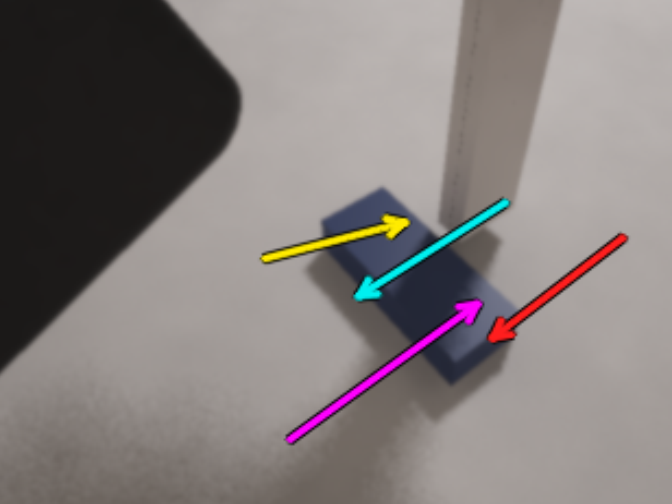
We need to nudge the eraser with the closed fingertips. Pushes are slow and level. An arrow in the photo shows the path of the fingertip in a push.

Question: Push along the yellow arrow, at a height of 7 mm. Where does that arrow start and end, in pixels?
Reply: From [264, 258] to [404, 222]

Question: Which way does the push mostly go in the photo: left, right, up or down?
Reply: right

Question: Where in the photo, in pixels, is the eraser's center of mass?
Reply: [413, 276]

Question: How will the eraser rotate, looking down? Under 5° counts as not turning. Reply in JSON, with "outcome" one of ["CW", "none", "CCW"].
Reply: {"outcome": "CW"}
